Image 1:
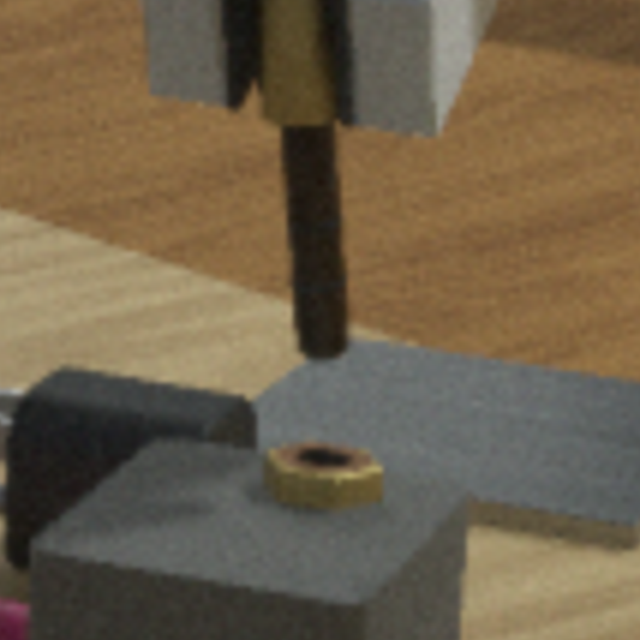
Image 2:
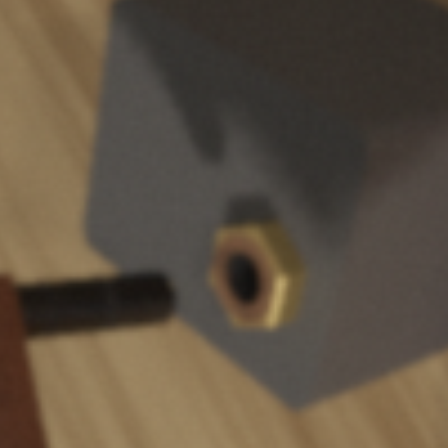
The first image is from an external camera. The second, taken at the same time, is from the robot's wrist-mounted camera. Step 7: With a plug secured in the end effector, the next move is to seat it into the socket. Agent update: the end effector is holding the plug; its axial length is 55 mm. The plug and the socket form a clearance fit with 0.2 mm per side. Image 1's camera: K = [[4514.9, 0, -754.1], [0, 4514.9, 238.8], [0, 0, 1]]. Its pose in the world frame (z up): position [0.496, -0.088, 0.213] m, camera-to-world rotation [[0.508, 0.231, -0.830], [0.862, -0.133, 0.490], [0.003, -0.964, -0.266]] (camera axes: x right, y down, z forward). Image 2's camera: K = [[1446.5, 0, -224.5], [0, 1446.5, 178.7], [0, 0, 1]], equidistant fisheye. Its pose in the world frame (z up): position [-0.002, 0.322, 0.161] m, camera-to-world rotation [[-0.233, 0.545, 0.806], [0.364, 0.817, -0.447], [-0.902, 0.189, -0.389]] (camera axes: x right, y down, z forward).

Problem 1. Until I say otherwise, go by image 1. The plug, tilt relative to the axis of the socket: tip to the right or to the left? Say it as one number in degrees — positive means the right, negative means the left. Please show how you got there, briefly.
Tip at (324, 354)
30 mm back along its center line: (306, 111)
If it were straight, that would be at (341, 104)
The difference has a component of 34.3 px to the left
At about 8.95 px/mm, that's 34.3 / 8.95 = 3.8 mm
Its rear end leans asin(3.8 / 30) = 7° that way, so its tip points to the right
Final answer: +7

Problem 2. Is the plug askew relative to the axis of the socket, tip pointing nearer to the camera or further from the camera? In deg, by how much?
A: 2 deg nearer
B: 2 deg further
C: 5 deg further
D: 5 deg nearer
C
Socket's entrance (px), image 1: (324, 458)
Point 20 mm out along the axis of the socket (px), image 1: (335, 294)
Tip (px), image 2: (166, 297)
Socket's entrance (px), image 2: (243, 278)
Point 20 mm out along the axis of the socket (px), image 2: (113, 318)
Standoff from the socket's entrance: 12.5 mm
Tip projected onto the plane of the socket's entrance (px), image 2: (245, 272)
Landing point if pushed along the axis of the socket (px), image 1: (317, 456)

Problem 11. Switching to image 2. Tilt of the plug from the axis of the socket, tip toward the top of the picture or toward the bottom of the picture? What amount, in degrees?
Down, 9 deg

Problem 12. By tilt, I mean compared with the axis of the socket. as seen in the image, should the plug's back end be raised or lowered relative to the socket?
it should be lowered.
